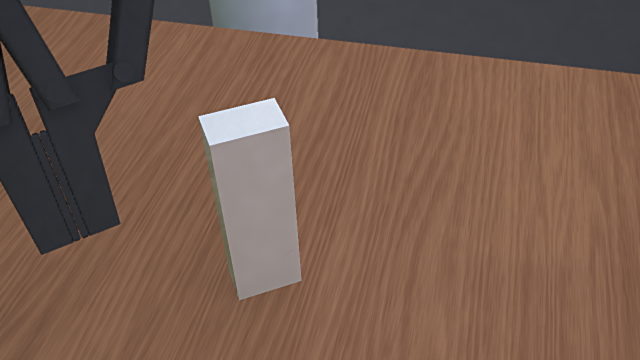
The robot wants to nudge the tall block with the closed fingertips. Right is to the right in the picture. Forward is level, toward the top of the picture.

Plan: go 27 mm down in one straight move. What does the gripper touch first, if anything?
Nothing
